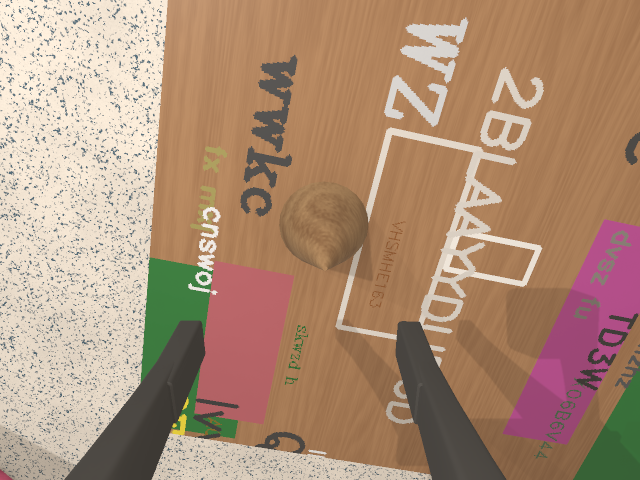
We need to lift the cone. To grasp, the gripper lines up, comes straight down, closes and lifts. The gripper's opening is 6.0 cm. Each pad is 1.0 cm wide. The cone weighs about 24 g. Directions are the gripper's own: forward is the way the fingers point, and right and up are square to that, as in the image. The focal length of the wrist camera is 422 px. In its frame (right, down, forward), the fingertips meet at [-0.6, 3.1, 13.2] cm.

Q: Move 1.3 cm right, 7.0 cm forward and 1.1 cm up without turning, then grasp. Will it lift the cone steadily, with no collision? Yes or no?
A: No
